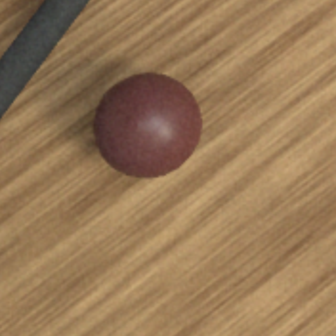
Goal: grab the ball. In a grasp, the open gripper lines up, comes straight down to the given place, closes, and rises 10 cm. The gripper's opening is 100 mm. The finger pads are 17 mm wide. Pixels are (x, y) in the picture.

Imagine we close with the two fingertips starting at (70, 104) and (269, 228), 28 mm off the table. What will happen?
It's held firmly, and lifts cleanly.
